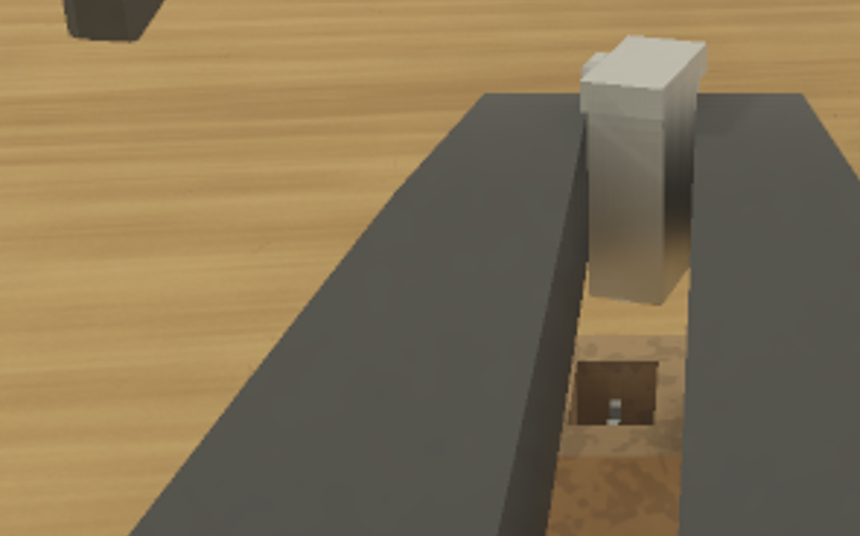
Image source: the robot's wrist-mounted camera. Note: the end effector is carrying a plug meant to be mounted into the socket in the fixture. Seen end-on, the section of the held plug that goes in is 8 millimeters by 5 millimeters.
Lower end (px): [645, 277]
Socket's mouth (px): [614, 392]
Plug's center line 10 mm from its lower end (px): [645, 133]
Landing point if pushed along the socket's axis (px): [646, 390]
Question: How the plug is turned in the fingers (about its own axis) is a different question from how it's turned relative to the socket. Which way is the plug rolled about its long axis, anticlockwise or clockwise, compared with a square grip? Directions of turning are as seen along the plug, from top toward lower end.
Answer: Clockwise
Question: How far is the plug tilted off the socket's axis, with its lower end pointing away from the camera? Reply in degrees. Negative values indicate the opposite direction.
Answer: 0
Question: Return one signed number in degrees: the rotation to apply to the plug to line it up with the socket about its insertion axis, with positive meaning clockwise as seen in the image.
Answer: -16
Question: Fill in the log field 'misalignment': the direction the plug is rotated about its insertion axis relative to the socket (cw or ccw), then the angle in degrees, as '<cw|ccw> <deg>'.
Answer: cw 16
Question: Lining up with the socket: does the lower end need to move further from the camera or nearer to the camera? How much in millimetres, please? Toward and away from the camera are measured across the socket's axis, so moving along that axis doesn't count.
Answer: 0 mm
